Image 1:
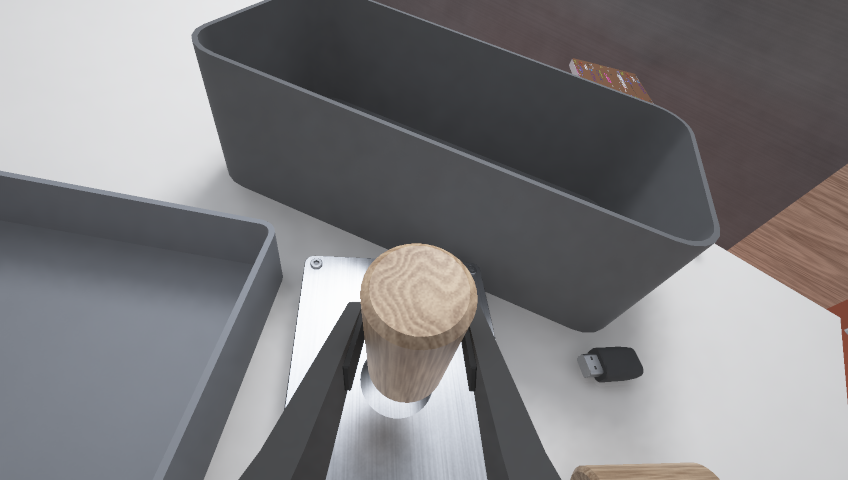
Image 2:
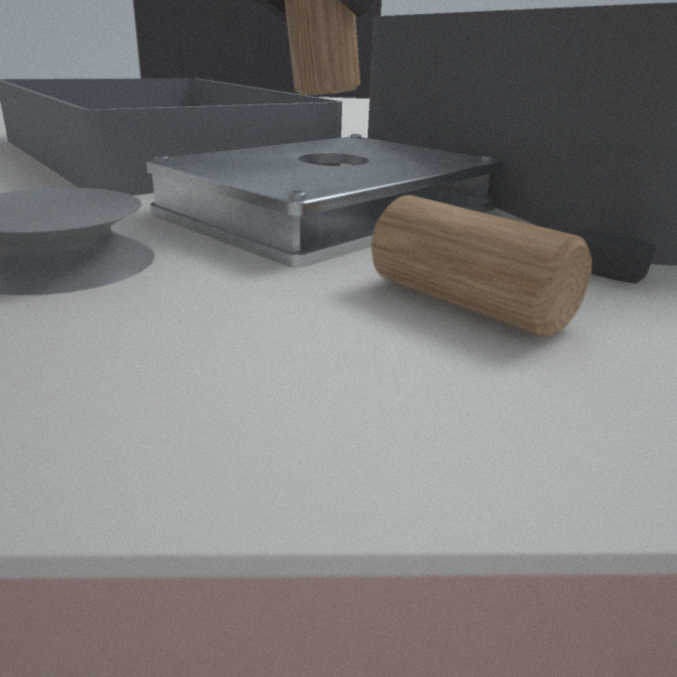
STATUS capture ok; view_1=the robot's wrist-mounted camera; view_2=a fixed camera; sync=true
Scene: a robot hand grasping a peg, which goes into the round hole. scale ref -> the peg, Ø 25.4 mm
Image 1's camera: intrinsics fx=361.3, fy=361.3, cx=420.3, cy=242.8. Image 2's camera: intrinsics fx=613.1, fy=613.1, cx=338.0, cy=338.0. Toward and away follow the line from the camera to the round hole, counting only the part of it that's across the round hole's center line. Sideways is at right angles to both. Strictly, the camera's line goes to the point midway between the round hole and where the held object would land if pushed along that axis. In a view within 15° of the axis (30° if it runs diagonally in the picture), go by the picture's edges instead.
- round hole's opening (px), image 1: (397, 378)
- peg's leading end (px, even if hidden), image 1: (406, 363)
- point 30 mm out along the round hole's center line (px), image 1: (410, 348)
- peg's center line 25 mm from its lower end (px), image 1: (410, 337)
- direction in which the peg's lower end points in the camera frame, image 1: [-0.09, 0.57, 0.82]
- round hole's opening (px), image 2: (333, 159)
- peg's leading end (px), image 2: (327, 92)
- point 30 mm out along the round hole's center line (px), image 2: (336, 79)
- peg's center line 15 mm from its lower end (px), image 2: (323, 49)
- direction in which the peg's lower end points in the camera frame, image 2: [0.09, 0.91, 0.41]
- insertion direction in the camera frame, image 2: [-0.03, 0.90, 0.44]
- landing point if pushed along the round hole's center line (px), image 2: (326, 159)
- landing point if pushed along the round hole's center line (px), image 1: (395, 387)
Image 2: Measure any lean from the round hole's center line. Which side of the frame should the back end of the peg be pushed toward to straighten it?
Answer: Right
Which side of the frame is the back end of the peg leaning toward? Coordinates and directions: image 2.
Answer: Left
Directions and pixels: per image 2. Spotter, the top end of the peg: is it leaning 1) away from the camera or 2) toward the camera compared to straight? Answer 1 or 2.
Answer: 1
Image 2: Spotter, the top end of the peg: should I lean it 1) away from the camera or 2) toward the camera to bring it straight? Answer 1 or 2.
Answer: 2
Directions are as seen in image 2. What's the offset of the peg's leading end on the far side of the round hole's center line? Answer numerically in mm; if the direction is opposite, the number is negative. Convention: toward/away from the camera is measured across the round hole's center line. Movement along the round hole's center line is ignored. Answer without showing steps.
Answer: -1.8
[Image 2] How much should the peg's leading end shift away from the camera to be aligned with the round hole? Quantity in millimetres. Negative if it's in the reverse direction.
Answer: +1.8
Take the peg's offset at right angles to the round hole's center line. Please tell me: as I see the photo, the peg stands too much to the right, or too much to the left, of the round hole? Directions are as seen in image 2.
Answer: Too much to the left
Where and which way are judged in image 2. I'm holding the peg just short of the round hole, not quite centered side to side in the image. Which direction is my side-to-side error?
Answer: Leftward.
